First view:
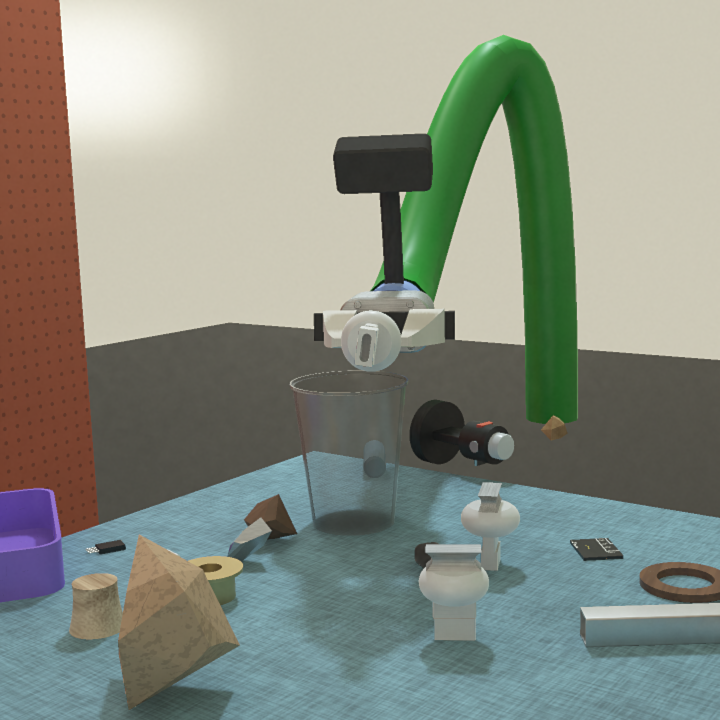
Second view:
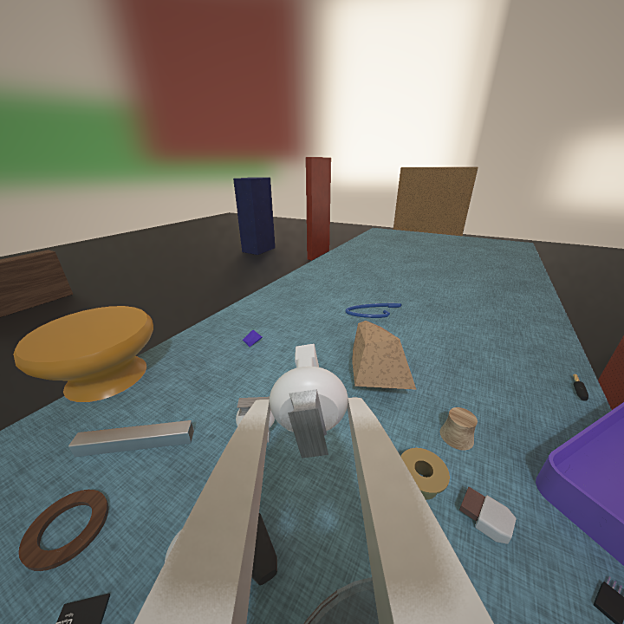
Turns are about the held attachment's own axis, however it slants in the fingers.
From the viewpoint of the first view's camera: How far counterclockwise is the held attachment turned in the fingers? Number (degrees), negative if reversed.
-9.4
